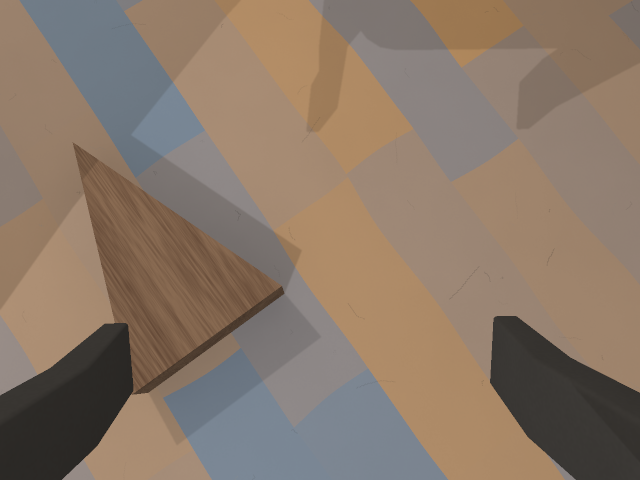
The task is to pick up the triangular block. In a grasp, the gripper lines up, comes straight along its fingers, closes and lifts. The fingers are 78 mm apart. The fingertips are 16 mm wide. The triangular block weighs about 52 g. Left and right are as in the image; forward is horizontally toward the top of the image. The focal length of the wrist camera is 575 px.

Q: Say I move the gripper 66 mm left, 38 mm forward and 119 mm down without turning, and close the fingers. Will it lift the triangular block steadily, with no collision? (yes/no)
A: no

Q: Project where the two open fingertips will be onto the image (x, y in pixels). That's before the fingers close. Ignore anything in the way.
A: (69, 275) and (251, 272)

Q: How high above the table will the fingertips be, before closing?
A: 9 mm

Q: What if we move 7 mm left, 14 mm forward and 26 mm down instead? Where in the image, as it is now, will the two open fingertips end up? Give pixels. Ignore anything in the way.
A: (140, 304) and (434, 299)

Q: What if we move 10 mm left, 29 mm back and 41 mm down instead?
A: (131, 472) and (417, 465)

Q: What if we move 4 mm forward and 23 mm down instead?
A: (160, 344) and (463, 338)

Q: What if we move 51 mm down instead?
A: (183, 362) and (440, 357)

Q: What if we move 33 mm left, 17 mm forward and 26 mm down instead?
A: (39, 296) and (334, 291)
